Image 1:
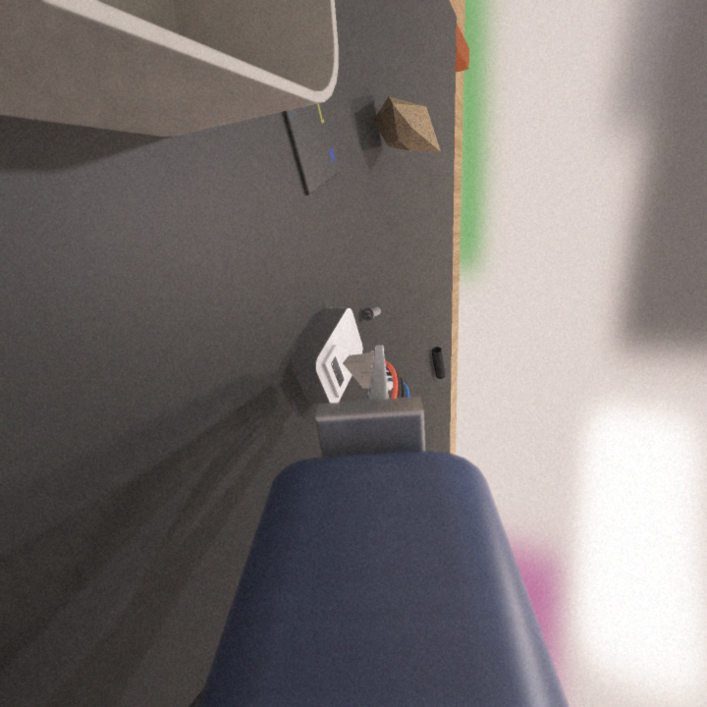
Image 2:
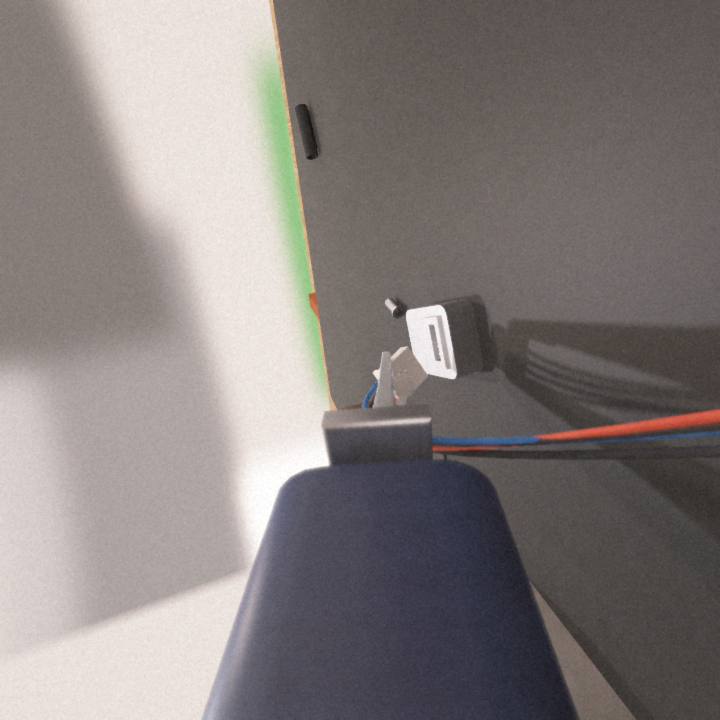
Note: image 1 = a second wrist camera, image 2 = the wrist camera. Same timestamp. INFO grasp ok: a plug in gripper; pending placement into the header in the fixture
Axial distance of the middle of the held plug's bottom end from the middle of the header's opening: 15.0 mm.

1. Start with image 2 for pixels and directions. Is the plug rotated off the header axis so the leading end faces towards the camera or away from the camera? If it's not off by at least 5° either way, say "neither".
away
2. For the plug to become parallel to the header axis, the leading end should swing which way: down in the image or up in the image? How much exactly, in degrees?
27° down
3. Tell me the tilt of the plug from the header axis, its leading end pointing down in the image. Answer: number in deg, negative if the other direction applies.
-27
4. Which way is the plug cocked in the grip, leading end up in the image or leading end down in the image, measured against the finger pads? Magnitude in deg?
19° up
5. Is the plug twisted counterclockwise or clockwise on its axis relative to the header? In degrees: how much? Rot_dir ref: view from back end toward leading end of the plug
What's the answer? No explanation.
0°
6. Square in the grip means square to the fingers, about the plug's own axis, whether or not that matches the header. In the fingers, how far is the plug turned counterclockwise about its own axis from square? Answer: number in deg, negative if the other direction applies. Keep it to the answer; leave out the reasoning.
22
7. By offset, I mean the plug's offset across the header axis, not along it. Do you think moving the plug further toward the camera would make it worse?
Yes
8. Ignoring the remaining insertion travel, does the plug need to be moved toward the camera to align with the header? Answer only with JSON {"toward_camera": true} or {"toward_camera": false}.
{"toward_camera": false}
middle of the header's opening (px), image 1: (337, 372)
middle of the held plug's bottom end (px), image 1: (356, 371)
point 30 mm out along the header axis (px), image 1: (386, 377)
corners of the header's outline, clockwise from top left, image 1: (335, 355), (344, 379), (339, 388), (330, 364)
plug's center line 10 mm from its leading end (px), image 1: (367, 371)
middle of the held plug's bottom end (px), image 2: (414, 361)
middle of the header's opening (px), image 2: (434, 342)
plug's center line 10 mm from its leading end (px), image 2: (402, 373)
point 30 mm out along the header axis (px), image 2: (383, 355)
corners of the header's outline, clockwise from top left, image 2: (428, 324), (434, 324), (441, 361), (435, 360)
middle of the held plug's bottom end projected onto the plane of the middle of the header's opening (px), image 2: (440, 354)
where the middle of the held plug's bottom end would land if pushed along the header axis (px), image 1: (331, 369)
